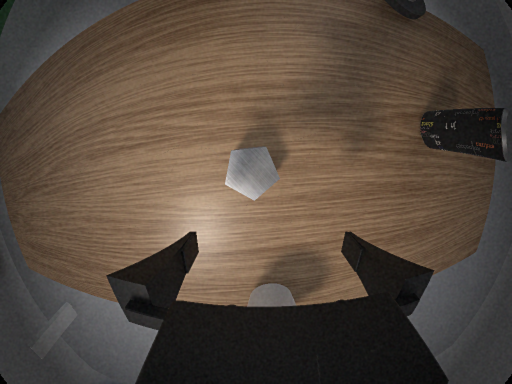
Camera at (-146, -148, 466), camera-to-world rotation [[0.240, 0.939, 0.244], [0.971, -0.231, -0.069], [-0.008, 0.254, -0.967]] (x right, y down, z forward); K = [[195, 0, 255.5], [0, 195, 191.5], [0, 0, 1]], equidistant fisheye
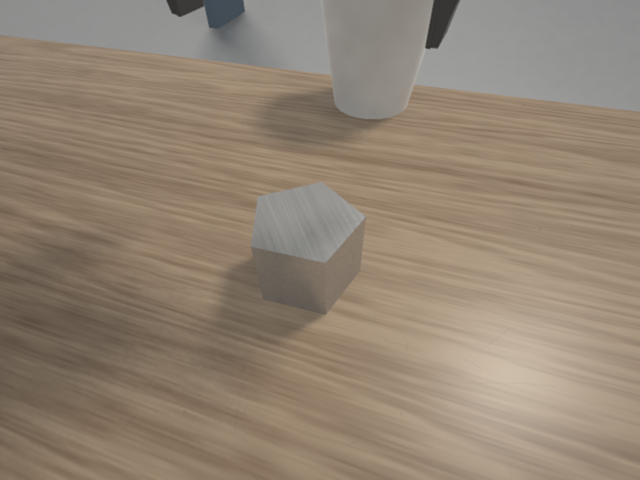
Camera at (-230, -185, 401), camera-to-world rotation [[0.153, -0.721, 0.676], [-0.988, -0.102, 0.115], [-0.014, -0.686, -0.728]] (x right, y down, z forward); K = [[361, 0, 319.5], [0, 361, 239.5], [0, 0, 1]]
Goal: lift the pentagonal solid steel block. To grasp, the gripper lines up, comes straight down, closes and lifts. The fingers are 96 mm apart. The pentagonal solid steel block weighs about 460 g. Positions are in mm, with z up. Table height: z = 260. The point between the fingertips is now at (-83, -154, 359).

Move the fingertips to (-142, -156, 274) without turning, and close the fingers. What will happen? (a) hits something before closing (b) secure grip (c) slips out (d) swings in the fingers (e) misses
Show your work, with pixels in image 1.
Open fingertips: (203, 148) and (299, 149)
Their height above the table: 14 mm
Way in: clear.
The fingers overlap it by 23 mm from their tips.
Width at the pads: 35 mm
Once gripped, the pads press on it about 20° from head-on.
Weight: about 460 g
Center of mass: (251, 169), 19 mm horizontally from the middle of where it's gripped
The pads can hold that.
Answer: b

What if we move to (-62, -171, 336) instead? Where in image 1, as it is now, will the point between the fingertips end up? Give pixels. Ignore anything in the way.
(254, 256)

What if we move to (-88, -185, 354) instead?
(225, 244)
